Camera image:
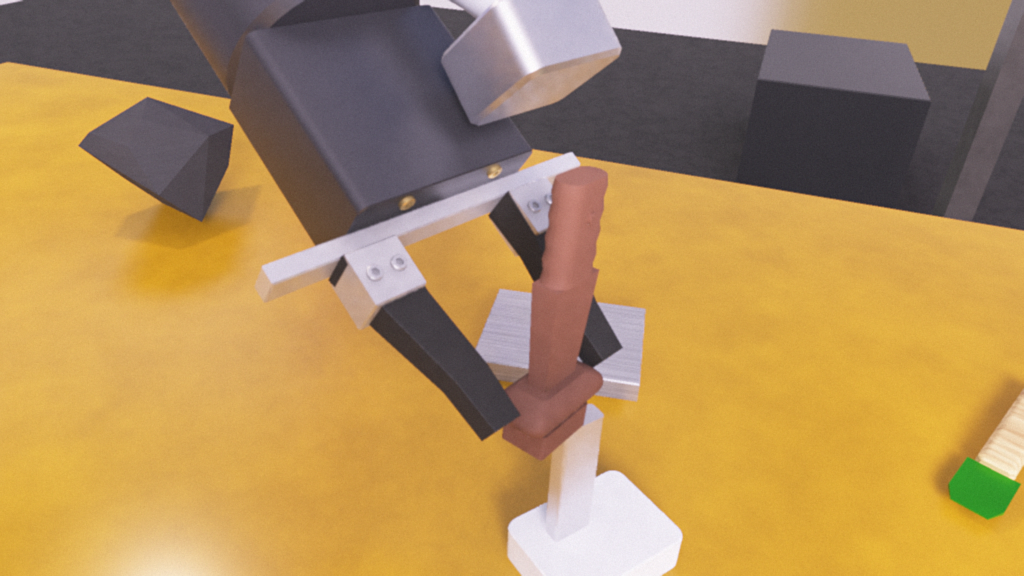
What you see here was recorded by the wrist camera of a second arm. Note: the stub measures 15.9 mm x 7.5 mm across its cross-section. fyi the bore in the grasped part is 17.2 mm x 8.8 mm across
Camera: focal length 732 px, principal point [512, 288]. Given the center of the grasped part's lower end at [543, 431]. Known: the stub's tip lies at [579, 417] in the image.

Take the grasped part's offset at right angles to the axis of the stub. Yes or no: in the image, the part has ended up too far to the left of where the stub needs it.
Yes
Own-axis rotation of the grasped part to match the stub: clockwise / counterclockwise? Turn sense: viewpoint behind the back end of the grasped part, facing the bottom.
Clockwise
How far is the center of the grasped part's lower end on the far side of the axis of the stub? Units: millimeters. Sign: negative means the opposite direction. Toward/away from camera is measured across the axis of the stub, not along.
-12
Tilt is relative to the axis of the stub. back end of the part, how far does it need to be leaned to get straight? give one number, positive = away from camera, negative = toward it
-4°
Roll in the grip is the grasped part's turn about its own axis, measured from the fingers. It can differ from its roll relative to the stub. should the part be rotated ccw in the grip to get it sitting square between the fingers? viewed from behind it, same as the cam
no
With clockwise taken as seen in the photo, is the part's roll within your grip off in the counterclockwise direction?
Yes
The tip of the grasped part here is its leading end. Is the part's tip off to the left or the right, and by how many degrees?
The left, 3°
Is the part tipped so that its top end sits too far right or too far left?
right
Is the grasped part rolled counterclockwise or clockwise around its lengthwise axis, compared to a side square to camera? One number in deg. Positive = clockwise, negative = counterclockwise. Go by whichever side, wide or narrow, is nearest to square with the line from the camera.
30
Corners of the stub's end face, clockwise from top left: [552, 419], [591, 402], [605, 415], [566, 433]
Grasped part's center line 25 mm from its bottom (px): [553, 364]
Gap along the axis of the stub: 4 mm
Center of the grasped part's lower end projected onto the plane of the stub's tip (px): [542, 440]
